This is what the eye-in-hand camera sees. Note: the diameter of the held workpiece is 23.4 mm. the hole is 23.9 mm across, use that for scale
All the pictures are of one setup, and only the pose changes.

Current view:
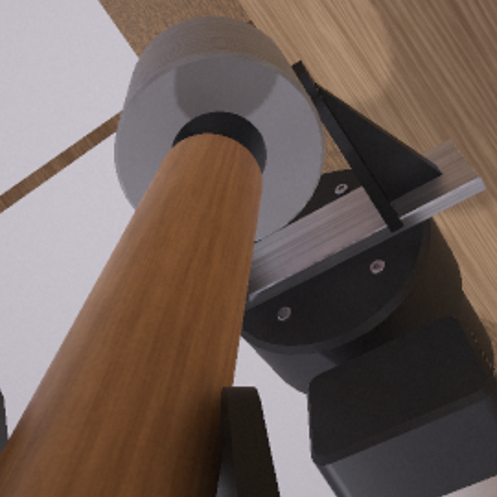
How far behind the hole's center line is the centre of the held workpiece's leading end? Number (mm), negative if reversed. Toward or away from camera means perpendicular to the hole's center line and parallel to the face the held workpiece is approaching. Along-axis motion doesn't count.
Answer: -0.6
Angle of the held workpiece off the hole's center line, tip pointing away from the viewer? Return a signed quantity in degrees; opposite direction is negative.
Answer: 2
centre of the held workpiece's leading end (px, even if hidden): (211, 179)
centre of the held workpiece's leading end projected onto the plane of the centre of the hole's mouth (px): (209, 156)

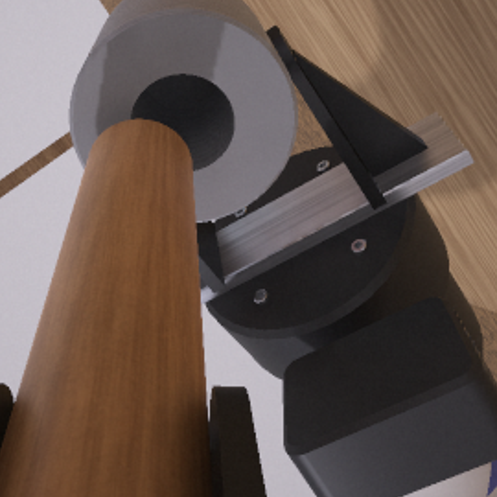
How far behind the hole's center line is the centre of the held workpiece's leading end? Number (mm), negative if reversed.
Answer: 8.6
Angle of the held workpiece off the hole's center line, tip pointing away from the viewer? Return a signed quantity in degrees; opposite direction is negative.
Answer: -1
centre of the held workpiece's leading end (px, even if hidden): (140, 164)
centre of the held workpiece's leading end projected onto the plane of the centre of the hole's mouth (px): (141, 156)

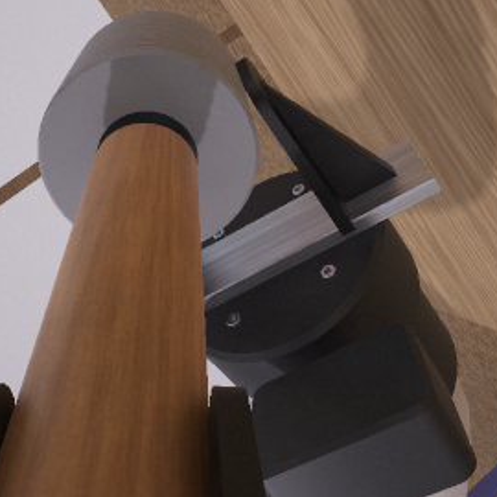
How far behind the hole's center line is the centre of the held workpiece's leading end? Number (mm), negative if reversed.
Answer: -0.2
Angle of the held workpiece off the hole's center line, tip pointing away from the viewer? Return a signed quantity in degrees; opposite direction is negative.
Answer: 0
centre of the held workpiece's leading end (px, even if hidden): (145, 168)
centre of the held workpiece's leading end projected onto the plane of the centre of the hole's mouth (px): (147, 158)
